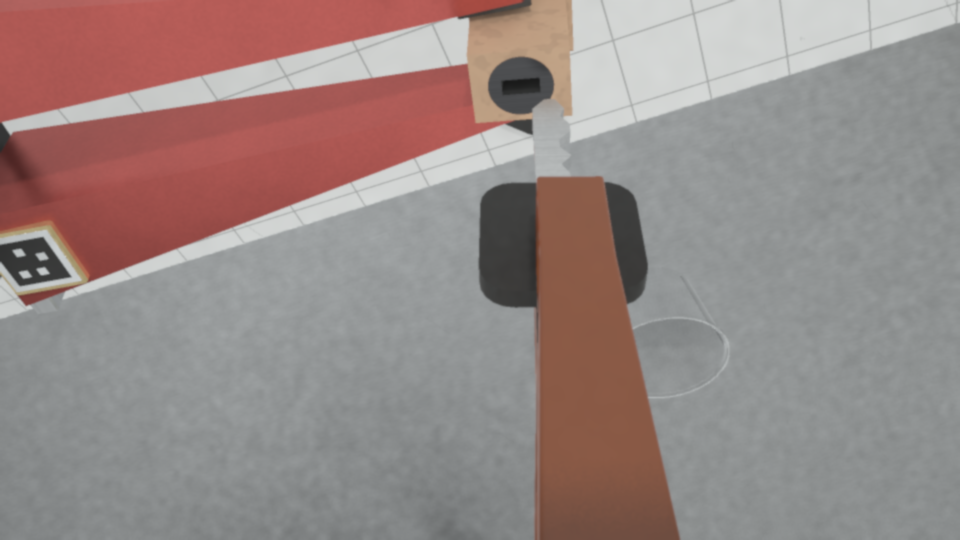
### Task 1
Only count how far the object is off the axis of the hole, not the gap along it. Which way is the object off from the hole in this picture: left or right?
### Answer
right

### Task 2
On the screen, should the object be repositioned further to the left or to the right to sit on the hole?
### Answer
It should be repositioned further to the left.

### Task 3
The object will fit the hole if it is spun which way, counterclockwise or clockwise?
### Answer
counterclockwise

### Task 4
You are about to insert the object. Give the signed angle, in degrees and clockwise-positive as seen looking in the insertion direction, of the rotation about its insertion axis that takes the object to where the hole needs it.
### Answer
-4.7°

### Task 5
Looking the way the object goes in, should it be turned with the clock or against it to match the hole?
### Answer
Against it
